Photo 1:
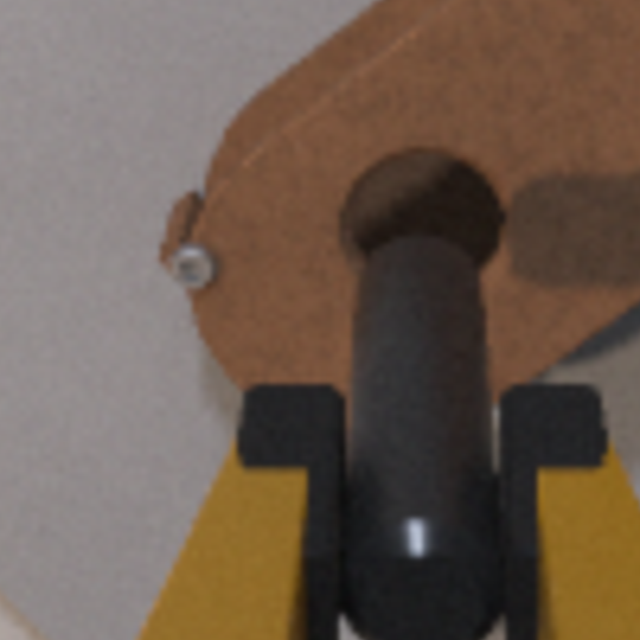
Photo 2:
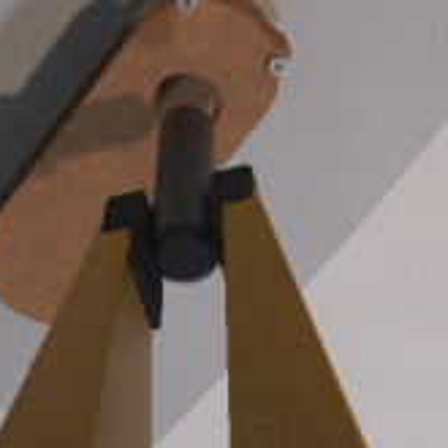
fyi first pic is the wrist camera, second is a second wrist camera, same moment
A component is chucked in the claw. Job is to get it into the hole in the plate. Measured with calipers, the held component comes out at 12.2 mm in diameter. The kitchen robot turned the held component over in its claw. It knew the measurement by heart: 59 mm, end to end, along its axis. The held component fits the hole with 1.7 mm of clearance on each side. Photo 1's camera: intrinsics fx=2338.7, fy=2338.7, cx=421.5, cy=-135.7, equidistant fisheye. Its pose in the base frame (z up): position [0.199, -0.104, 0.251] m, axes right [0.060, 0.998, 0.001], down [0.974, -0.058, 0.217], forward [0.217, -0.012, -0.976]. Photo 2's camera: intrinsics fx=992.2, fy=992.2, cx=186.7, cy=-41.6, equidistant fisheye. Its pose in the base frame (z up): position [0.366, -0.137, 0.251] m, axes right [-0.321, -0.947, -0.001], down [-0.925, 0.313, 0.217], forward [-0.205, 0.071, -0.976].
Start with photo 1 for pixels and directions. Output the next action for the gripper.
It's lined up and straight, so push it straight in.

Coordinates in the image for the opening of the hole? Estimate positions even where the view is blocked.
(428, 230)

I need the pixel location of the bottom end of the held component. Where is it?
(419, 287)

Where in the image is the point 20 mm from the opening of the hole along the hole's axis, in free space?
(429, 309)

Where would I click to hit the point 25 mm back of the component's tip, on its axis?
(420, 401)

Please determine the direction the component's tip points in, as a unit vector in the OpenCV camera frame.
[-0.01, -0.22, 0.98]

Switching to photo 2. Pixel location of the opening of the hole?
(183, 105)

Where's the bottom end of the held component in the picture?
(186, 127)

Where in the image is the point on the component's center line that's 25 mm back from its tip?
(185, 174)

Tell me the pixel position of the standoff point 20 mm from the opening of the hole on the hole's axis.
(182, 138)

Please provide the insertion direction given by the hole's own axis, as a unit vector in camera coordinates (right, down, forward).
[0.00, -0.22, 0.98]

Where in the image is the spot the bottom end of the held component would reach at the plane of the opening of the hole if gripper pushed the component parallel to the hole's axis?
(186, 104)

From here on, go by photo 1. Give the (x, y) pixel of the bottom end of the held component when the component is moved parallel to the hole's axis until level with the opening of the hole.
(419, 231)
